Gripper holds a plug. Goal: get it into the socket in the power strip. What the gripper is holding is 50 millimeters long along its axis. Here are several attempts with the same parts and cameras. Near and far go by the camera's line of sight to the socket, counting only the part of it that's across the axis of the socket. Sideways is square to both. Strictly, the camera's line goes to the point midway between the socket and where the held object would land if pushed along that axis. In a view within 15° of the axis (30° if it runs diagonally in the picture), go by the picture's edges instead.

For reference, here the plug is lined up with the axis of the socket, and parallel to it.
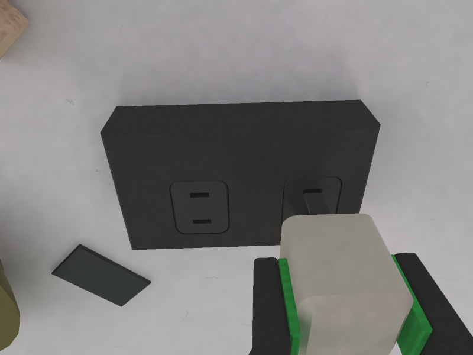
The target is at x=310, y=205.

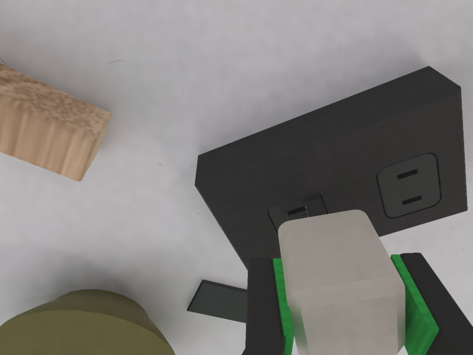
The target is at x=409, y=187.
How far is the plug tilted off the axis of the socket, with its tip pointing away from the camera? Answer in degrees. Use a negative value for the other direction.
+8
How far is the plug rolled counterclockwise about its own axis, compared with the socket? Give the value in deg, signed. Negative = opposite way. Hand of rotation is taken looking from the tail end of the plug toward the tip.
-10
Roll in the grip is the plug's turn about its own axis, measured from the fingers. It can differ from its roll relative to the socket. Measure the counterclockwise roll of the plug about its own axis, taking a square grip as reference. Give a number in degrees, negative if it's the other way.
+12
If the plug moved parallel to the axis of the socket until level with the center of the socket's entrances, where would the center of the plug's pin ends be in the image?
x=314, y=213

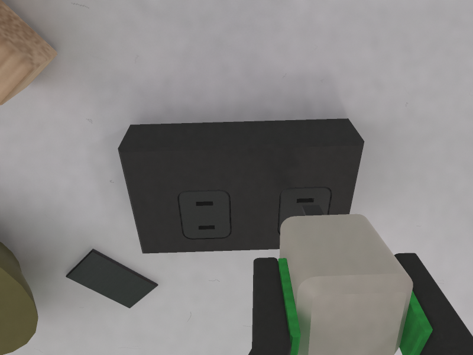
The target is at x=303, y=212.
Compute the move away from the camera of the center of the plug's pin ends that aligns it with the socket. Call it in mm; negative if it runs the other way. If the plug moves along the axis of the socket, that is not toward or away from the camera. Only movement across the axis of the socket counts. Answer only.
+5.6
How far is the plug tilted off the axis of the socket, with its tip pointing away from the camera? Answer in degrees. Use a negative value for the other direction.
+10
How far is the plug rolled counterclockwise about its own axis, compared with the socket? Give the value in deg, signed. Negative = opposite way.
0
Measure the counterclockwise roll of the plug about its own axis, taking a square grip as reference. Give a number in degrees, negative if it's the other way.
0
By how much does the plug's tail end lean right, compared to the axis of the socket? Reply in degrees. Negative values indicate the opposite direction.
+3
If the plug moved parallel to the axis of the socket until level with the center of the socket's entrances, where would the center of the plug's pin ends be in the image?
x=303, y=202

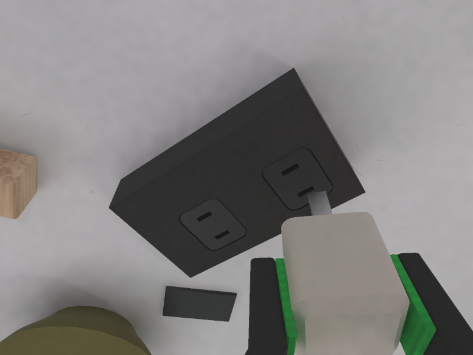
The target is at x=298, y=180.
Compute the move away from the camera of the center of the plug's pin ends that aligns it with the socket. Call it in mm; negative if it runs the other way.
-4.7
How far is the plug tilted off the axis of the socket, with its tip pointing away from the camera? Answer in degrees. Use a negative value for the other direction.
-1
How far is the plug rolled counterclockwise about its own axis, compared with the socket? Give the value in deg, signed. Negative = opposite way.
-27
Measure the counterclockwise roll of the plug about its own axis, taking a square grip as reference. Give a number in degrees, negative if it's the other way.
+7
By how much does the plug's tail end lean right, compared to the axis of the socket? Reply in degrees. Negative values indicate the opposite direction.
-3
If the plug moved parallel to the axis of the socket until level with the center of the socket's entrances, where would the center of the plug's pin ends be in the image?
x=310, y=187

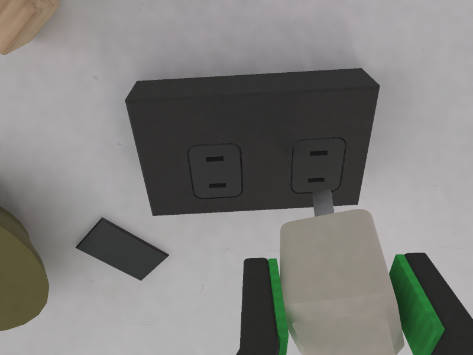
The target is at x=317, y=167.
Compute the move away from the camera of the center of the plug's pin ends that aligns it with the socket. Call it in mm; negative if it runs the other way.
-4.0
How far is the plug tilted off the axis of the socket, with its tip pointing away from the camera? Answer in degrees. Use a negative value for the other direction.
-1
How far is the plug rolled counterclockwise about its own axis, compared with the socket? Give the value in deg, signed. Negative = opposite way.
+18
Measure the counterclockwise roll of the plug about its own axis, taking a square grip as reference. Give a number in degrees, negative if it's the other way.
+20
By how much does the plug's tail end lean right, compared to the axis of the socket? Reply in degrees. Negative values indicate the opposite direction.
-8
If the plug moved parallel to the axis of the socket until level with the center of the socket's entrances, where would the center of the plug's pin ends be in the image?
x=314, y=176

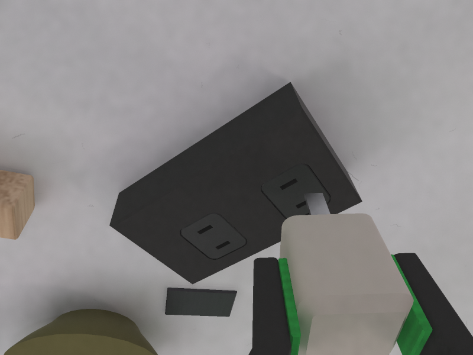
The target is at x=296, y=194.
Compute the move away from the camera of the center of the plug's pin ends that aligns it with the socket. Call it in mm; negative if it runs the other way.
+1.2
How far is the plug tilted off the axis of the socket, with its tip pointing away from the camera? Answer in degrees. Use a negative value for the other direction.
+4
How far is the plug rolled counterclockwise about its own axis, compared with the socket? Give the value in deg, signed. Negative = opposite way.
-34
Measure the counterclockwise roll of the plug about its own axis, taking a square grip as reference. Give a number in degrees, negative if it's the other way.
0
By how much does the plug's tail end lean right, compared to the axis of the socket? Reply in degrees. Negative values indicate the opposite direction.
-1
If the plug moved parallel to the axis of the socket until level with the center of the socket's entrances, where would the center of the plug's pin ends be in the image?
x=305, y=189

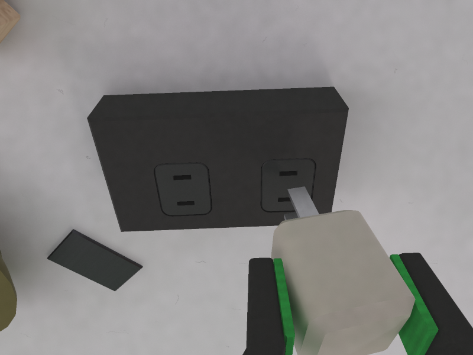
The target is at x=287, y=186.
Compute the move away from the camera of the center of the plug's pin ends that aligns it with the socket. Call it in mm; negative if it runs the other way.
+2.7
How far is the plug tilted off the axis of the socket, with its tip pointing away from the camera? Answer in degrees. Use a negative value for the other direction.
-10
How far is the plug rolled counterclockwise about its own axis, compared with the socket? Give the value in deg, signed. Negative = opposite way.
-1
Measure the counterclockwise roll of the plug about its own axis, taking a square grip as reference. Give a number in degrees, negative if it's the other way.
-1
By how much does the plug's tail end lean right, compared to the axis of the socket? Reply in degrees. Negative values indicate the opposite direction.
+8
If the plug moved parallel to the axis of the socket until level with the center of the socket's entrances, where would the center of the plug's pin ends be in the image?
x=288, y=180
